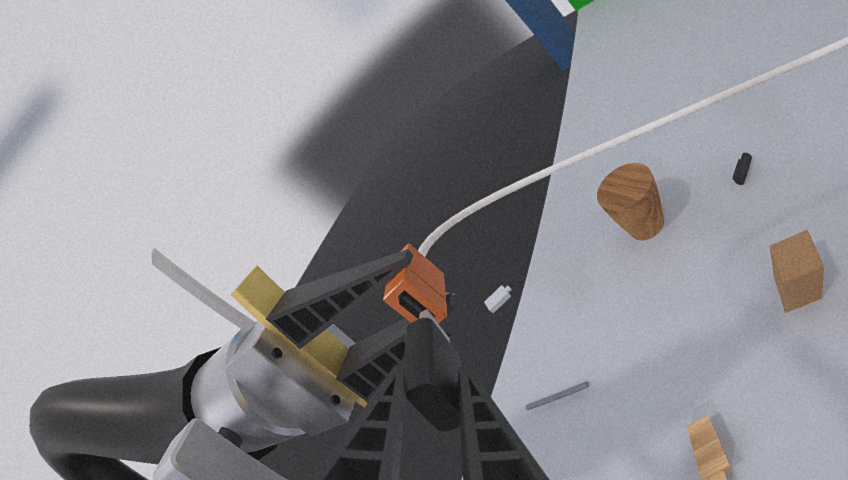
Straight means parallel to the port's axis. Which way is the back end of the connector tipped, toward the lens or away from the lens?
Away from the lens
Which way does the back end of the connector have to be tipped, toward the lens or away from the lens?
Toward the lens
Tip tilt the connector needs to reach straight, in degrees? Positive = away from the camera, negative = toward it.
+2°
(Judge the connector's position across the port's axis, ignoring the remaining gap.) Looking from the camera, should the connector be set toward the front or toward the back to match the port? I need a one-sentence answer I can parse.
It should be set toward the front.
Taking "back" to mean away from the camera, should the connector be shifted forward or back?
forward
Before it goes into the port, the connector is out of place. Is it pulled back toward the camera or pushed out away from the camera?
Pushed out
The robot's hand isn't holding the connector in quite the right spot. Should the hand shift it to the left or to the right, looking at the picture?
It should shift it to the left.
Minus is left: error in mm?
5.9 mm
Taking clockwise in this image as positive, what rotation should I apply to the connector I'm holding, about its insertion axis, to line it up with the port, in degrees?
-15°
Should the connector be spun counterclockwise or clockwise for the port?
Counterclockwise
